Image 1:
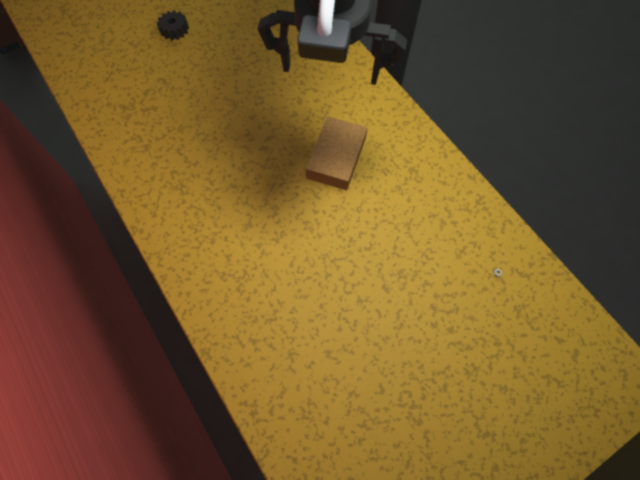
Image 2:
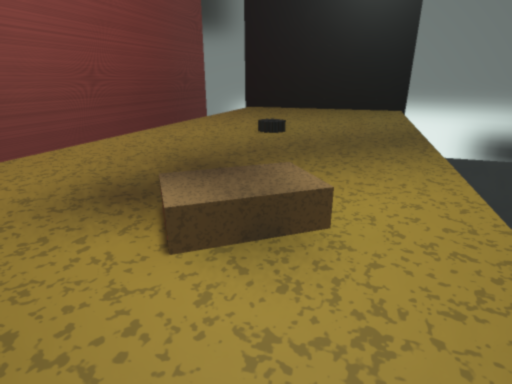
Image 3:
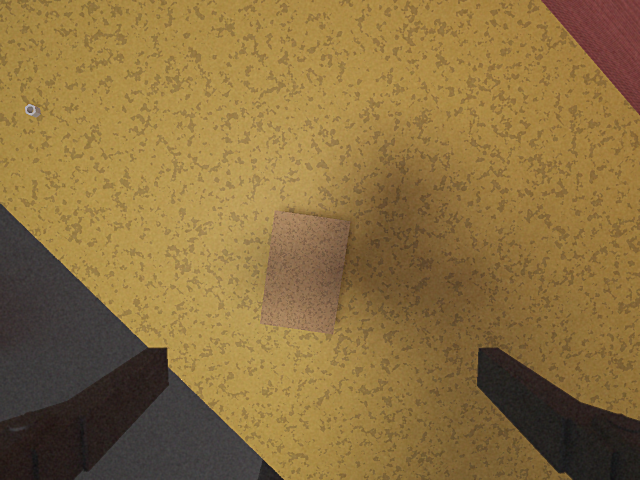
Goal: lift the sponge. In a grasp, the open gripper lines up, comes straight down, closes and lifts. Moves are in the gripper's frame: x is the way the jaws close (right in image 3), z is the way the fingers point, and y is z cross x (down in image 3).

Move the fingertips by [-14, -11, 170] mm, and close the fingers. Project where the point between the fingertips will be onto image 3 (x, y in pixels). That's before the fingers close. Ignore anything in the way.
[307, 260]

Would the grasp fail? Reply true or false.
false

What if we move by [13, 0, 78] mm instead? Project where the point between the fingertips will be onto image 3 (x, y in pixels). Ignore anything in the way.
[343, 299]

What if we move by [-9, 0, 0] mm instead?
[296, 366]

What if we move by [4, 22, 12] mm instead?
[331, 404]

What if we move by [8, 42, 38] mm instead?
[338, 409]
